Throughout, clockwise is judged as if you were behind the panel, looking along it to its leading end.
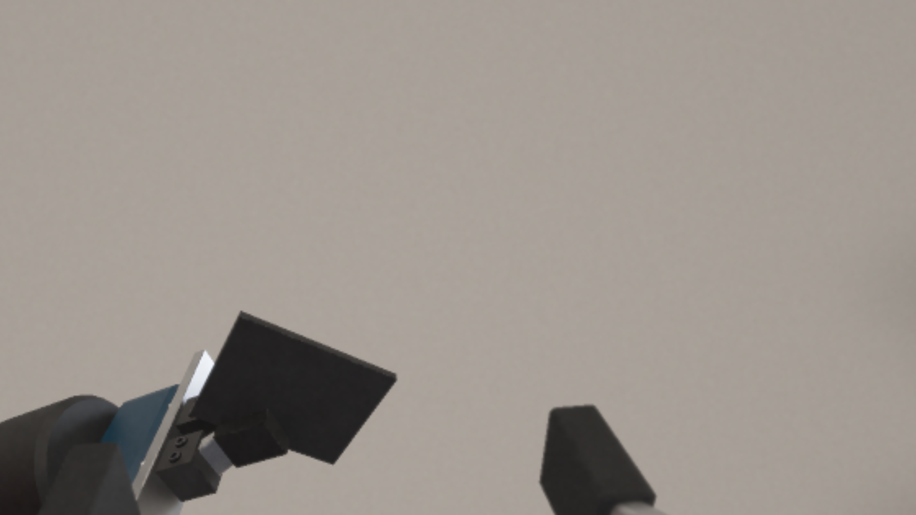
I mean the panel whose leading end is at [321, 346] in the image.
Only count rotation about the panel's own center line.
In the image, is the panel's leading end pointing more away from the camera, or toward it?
toward
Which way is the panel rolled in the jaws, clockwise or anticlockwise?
clockwise
